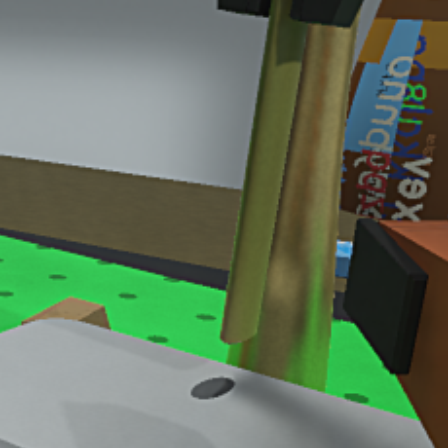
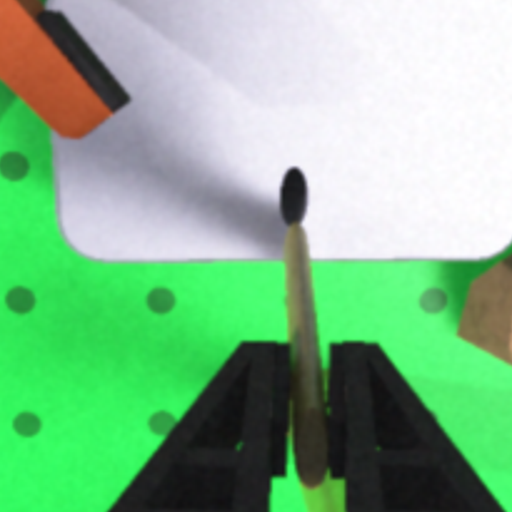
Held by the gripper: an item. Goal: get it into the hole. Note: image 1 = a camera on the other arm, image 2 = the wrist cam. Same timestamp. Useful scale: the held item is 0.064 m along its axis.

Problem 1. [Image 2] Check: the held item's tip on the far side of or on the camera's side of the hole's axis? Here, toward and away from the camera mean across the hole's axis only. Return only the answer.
Far side

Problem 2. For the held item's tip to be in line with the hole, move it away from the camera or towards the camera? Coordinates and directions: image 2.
Towards

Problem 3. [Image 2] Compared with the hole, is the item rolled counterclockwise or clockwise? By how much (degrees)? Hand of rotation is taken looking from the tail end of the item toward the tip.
Counterclockwise, 1°

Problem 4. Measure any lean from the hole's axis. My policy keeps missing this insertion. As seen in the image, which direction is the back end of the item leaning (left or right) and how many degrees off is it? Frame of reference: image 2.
Left, 2 degrees

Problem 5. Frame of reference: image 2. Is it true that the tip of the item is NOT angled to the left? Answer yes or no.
yes
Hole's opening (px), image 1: [213, 387]
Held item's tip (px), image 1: [237, 336]
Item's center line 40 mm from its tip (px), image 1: [281, 68]
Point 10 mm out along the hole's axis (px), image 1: [220, 324]
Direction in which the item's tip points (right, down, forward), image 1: [-0.08, 0.95, 0.31]
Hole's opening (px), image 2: [293, 197]
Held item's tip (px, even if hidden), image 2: [296, 251]
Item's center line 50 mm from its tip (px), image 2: [307, 391]
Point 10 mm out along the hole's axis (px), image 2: [297, 216]
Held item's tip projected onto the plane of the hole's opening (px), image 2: [294, 238]
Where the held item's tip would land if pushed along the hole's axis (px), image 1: [232, 375]

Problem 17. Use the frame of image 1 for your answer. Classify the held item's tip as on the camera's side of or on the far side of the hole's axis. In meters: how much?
Far side, 0.0064 m
